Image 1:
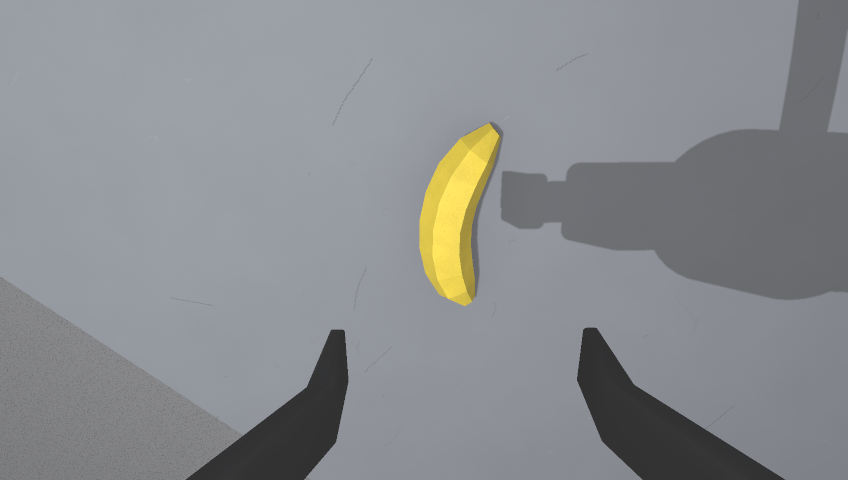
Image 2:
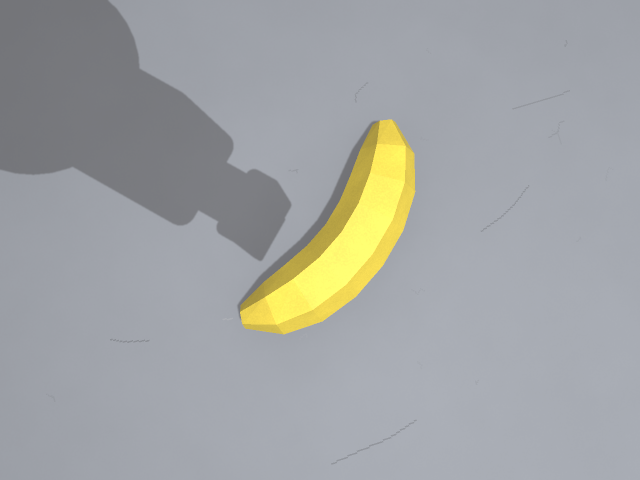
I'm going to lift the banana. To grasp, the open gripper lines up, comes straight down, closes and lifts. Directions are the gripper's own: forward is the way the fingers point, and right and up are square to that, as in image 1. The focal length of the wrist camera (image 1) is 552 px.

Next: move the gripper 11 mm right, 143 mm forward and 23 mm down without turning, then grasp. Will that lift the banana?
No.

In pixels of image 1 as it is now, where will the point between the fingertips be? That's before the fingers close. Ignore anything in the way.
(466, 232)

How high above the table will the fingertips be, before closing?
39 mm
